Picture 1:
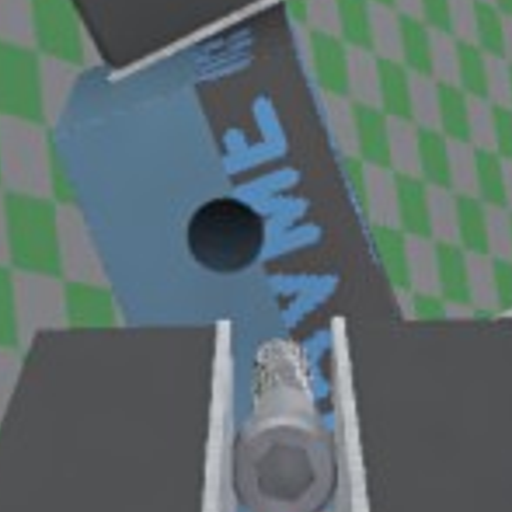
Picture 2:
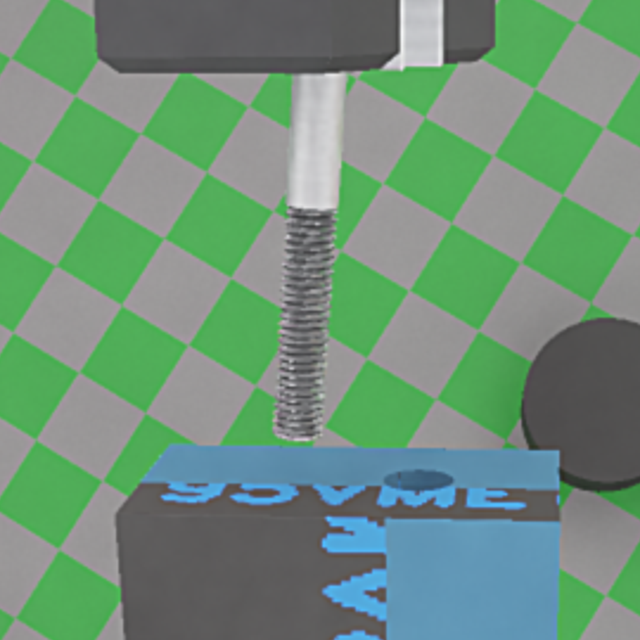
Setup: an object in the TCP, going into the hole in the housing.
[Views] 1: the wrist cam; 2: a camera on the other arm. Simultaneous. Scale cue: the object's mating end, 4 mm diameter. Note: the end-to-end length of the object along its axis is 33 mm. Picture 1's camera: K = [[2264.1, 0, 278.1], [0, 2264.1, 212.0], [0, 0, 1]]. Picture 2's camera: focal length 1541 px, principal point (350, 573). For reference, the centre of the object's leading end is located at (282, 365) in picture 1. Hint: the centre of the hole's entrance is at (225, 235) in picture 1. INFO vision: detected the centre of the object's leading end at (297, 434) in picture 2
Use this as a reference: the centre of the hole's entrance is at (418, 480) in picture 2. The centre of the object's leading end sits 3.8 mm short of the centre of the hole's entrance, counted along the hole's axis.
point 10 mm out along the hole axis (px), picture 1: (226, 267)
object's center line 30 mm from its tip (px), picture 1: (284, 459)
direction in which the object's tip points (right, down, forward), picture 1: [0.00, -0.11, 0.99]
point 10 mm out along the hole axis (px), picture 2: (417, 355)
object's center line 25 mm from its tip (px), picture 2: (318, 101)
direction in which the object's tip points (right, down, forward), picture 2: [-0.07, 0.92, 0.38]
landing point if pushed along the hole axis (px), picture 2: (299, 480)
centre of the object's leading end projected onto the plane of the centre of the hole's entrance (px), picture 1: (280, 351)
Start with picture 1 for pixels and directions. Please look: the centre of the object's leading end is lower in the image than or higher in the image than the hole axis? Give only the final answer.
lower
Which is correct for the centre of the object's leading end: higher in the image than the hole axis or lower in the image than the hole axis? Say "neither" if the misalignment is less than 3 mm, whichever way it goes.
lower
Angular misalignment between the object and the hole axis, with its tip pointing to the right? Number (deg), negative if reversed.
1.4
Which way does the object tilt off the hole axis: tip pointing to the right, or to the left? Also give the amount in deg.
right, 1.4 deg
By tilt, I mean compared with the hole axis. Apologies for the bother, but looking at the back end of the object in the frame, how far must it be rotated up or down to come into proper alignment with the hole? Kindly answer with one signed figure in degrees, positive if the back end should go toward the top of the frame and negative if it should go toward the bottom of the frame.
-5.2°
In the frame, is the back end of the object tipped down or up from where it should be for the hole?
up
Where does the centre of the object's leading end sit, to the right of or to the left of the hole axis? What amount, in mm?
right, 3.9 mm
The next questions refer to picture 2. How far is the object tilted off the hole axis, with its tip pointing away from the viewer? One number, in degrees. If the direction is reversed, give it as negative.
1.2
